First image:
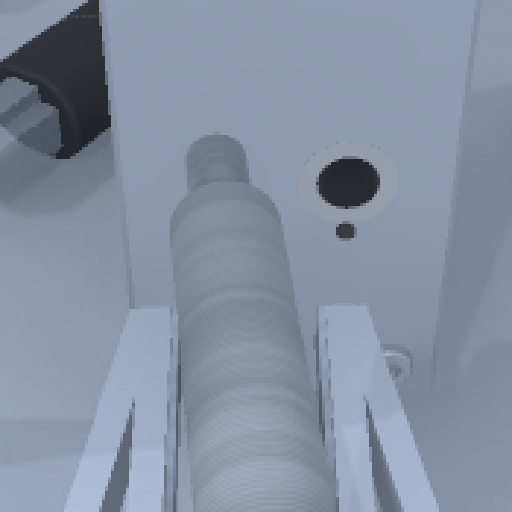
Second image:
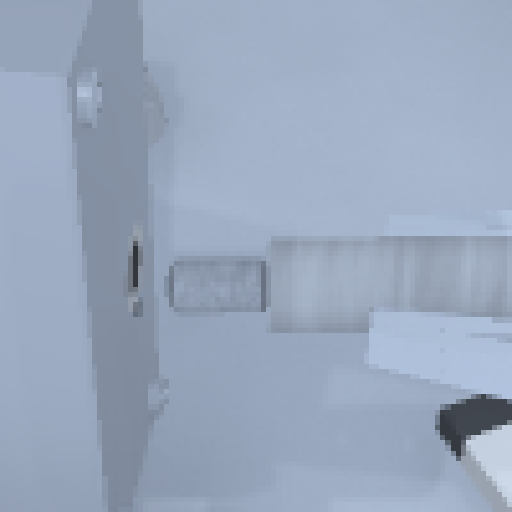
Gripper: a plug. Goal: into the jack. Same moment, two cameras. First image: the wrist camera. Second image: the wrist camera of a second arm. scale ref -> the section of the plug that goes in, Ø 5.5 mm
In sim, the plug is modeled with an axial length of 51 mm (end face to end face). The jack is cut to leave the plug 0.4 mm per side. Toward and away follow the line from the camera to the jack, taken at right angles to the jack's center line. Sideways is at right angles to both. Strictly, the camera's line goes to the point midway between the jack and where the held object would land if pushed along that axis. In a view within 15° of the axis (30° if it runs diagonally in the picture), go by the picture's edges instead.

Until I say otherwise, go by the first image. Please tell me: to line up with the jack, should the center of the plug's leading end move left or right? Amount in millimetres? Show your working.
Leading end at (215, 155), jack at (348, 183)
Gap along the axis ≈ 6.8 mm
Pushed straight in, it lands at (215, 111)
Its miss has a component of 129.5 px left
Scale that way ≈ 10.44 px/mm
Offset = 129.5 / 10.44 = 12.4 mm
=> 12.4 mm right
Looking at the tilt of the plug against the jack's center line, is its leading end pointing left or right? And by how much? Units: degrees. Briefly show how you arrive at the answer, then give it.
Leading end at (215, 155)
30 mm back along its center line: (246, 381)
If it were straight, that would be at (212, 399)
The difference has a component of 35.5 px right
At about 13.37 px/mm, that's 35.5 / 13.37 = 2.7 mm
Its tail end leans asin(2.7 / 30) = 5° that way, so its leading end points left
=> 5° left
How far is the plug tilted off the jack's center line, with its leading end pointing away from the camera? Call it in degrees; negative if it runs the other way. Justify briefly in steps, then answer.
If it were straight, the plug would be seen about 37° from end-on
It's seen about 34° from end-on
Its tail end leans 37 - 34 = 3° towards the camera, so its leading end points away from the camera
=> 3
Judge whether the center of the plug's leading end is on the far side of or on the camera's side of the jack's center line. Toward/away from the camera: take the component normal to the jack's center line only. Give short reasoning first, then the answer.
The first image: leading end at (215, 155), jack at (348, 183)
The second image: leading end at (169, 286), jack at (134, 267)
Let g be the gap along the axis, d the offset away from the first image's camera, and s the offset to the right in the first image
s ≈ -12.4 mm
In the first image it looks -3.7 mm out along the axis: 0.62 g + 0.78 d + 0.06 s = -3.7
In the second image it looks 3.9 mm out along the axis: 0.98 g + 0.12 d + 0.13 s = 3.9
Solving: g = 6.7 mm, d = -9.2 mm
=> camera's side
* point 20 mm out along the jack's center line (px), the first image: (362, 325)
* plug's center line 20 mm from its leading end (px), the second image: (354, 285)
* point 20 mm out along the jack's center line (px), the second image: (303, 284)
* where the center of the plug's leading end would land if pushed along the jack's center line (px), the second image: (108, 280)
